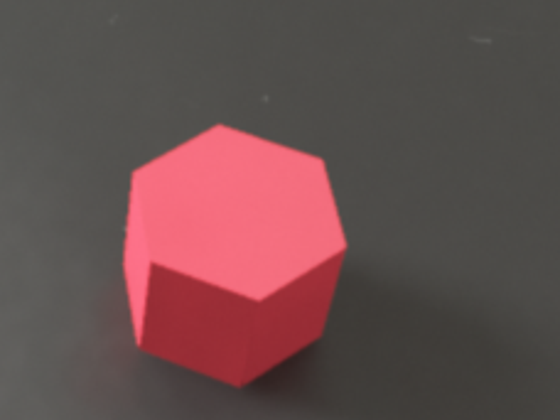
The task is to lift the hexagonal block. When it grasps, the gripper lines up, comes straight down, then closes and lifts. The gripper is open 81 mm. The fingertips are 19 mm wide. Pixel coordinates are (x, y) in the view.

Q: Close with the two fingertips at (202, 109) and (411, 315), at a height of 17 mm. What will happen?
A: It slips out as the fingers close.
